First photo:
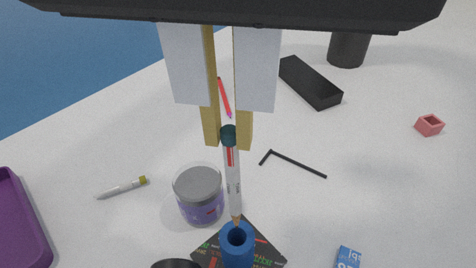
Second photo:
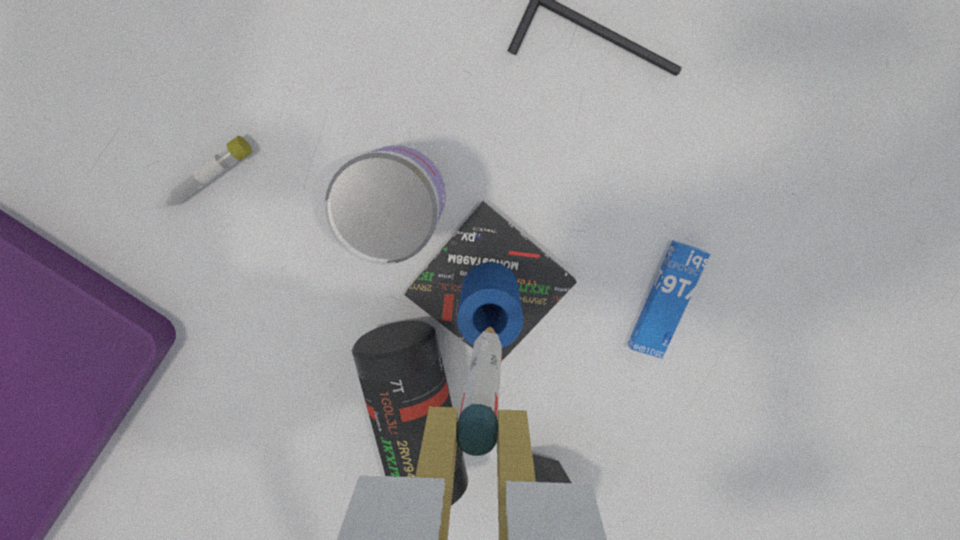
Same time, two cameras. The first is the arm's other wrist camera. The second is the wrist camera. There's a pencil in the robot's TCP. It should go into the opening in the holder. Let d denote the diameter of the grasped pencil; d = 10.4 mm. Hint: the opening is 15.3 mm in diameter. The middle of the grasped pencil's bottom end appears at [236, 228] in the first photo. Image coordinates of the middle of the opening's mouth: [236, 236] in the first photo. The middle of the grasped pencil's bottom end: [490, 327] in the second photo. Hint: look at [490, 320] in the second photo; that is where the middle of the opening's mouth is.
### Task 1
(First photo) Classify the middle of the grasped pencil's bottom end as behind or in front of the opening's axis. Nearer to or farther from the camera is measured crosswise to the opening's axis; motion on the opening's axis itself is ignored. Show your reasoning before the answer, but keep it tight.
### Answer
The first photo: leading end at [236, 228], opening at [236, 236]
The second photo: leading end at [490, 327], opening at [490, 320]
Let g be the gap along the axis, d the offset away from the first photo's camera, and s the offset to the right in the first photo
s ≈ 0.3 mm
In the first photo it looks 5.5 mm out along the axis: 0.41 g + 0.91 d = 5.5
In the second photo it looks 2.9 mm out along the axis: 0.37 g - 0.91 d - 0.18 s = 2.9
Solving: g = 10.8 mm, d = 1.2 mm
Answer: behind
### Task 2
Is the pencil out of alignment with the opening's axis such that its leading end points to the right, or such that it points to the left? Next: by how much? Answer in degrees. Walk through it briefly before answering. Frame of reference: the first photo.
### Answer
Leading end at [236, 228]
50 mm back along its center line: [233, 185]
If it were straight, that would be at [235, 192]
The difference has a component of 1.2 px to the left
At about 1.55 px/mm, that's 1.2 / 1.55 = 0.8 mm
Its tail end leans asin(0.8 / 50) = 1° that way, so its leading end points to the right
Answer: 1° right
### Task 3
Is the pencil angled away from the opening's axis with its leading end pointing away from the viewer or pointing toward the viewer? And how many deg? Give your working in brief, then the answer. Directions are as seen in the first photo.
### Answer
If it were straight, the pencil would be seen about 26° from end-on
It's seen about 33° from end-on
Its tail end leans 33 - 26 = 7° away from the viewer, so its leading end points toward the viewer
Answer: 7° toward
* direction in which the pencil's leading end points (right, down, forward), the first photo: [0.04, 0.79, 0.62]
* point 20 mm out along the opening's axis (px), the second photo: [490, 339]
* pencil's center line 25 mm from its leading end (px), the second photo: [487, 346]
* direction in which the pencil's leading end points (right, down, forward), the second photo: [0.06, -0.18, 0.98]
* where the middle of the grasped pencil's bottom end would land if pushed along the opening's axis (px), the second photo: [490, 317]
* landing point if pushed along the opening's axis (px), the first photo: [237, 234]
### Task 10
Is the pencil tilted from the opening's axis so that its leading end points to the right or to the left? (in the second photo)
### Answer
right
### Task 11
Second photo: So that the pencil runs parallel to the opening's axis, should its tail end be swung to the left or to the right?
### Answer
right
